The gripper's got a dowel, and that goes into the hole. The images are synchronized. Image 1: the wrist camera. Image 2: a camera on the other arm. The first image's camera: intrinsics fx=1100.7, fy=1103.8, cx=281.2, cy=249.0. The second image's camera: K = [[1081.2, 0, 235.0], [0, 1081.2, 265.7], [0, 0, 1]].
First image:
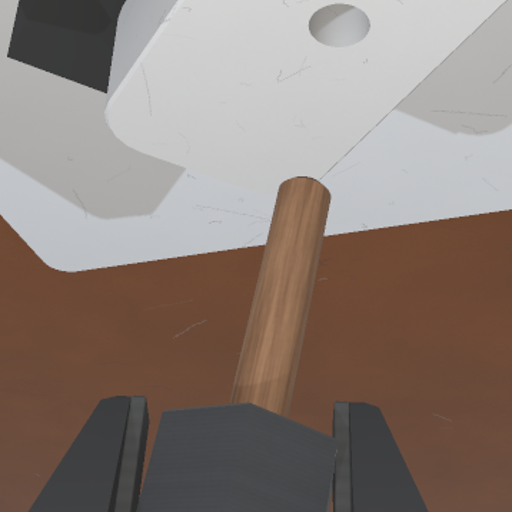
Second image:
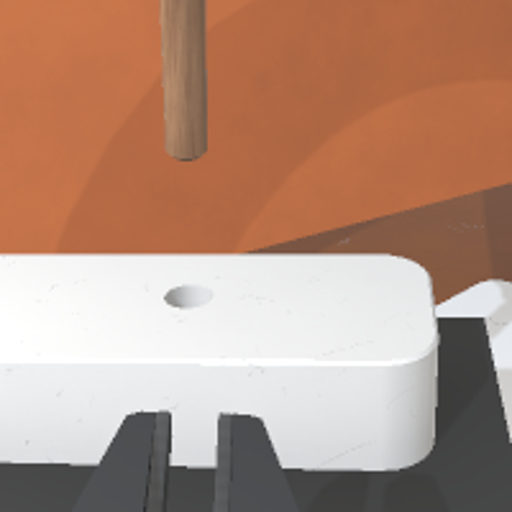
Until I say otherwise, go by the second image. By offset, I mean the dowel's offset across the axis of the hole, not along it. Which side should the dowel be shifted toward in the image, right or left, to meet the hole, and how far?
Left, 1 mm

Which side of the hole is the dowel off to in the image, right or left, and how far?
Right, 1 mm

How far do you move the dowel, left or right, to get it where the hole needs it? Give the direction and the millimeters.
1 mm left

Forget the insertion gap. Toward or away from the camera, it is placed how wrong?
Too much toward the camera

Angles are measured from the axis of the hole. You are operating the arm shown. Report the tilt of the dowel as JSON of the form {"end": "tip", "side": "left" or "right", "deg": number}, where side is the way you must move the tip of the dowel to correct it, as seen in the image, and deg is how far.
{"end": "tip", "side": "right", "deg": 2}

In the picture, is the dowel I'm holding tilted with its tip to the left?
Yes

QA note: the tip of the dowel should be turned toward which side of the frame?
Right

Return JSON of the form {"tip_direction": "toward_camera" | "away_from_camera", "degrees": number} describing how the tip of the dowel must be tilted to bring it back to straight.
{"tip_direction": "toward_camera", "degrees": 9}

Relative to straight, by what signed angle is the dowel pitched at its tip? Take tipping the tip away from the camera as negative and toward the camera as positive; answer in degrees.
-9°

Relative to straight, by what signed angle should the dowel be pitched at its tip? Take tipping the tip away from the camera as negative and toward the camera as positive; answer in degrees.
+9°
